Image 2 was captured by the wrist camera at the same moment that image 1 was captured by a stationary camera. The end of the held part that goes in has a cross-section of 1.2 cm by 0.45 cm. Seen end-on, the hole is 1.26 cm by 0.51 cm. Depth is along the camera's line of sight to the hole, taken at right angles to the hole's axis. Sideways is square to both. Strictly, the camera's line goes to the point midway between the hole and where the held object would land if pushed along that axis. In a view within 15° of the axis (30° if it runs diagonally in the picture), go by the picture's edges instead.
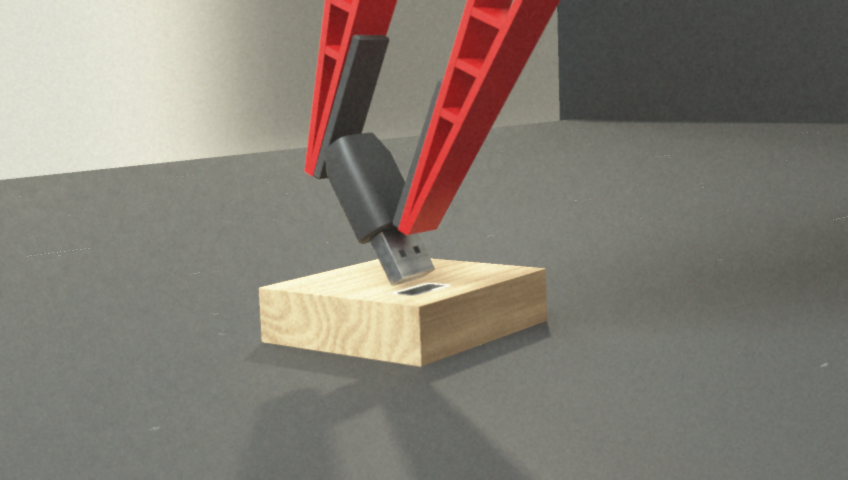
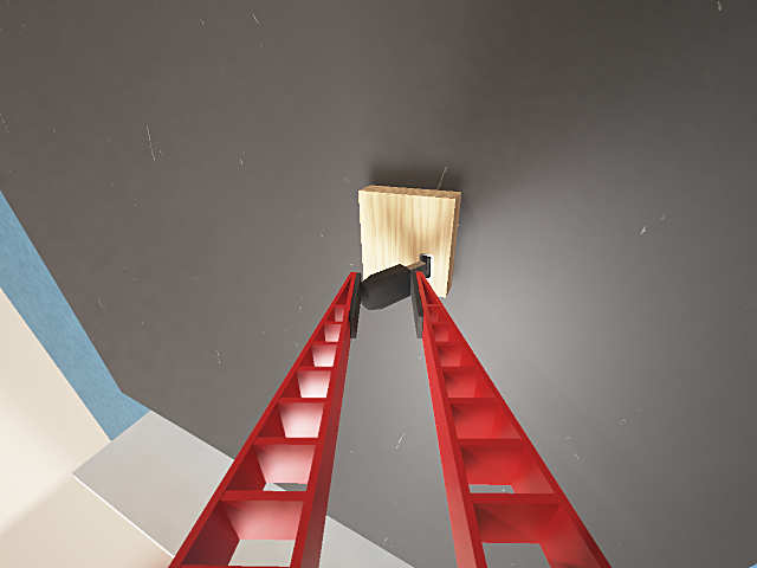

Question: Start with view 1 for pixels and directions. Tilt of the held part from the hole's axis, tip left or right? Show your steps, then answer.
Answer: Tip at [413, 278]
30 mm back along its center line: [358, 162]
If it were straight, that would be at [408, 146]
The difference has a component of 51.8 px left
At about 4.39 px/mm, that's 51.8 / 4.39 = 11.8 mm
Its tail end leans asin(11.8 / 30) = 23° that way, so its tip points right
Answer: right
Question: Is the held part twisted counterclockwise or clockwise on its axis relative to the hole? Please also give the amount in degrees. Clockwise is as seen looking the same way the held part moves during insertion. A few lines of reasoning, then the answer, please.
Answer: Across its tip, its midline runs from [407, 282] to [420, 274]
Matched to the hole, that would run from [407, 282] to [420, 274]
So it's rolled about 0°
Answer: 0°
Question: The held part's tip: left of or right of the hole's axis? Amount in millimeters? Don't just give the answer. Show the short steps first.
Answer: Tip at [413, 278], hole at [421, 289]
Gap along the axis ≈ 2.9 mm
Pushed straight in, it lands at [414, 290]
Its miss has a component of 6.8 px left
Scale that way ≈ 4.38 px/mm
Offset = 6.8 / 4.38 = 1.6 mm
Answer: left, 1.6 mm
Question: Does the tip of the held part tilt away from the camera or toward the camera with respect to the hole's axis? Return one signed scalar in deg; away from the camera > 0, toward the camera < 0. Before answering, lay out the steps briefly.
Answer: If it were straight, the held part would be seen about 80° from end-on
It's seen about 98° from end-on
Its tail end leans 98 - 80 = 18° away from the camera, so its tip points toward the camera
Answer: -18
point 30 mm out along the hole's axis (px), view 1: [415, 158]
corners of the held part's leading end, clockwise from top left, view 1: [390, 287], [403, 278], [436, 269], [423, 277]
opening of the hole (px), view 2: [426, 267]
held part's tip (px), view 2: [423, 272]
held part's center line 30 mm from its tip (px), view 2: [374, 292]
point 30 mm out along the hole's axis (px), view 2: [405, 296]
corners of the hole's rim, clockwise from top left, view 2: [421, 255], [431, 256], [430, 278], [420, 277]
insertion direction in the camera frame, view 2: [0.42, -0.47, 0.78]
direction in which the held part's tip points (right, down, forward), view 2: [0.81, -0.33, 0.49]
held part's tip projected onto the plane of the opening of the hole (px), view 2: [424, 270]
